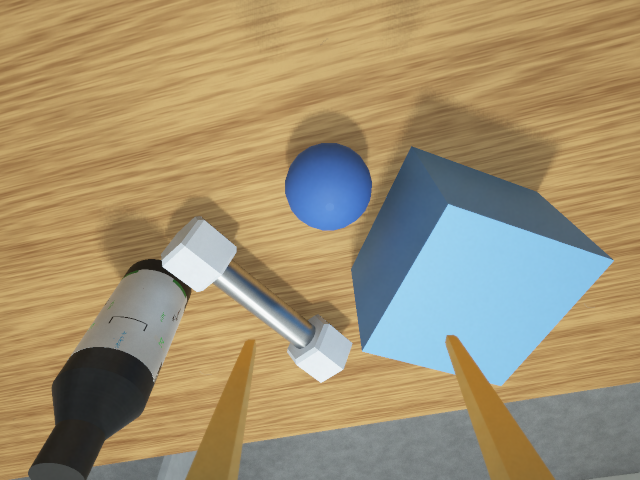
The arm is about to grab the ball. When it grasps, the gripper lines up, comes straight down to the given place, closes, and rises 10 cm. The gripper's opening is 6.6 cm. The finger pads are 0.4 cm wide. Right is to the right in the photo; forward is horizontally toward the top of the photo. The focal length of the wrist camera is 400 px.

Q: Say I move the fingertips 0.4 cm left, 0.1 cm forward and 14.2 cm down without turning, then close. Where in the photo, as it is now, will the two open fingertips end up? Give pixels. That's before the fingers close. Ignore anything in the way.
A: (276, 179) and (378, 176)

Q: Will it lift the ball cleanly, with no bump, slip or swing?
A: Yes

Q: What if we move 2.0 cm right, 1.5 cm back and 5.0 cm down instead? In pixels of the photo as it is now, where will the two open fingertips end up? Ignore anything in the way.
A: (313, 287) and (452, 284)

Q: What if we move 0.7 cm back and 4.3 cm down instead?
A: (269, 283) and (416, 279)

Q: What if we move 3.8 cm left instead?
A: (145, 344) and (336, 339)

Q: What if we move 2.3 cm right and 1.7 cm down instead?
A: (320, 308) and (491, 304)

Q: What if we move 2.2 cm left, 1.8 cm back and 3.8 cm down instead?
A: (221, 310) and (367, 306)

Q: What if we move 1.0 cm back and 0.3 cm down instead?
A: (258, 355) and (439, 351)

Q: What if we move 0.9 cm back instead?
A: (257, 361) and (441, 357)
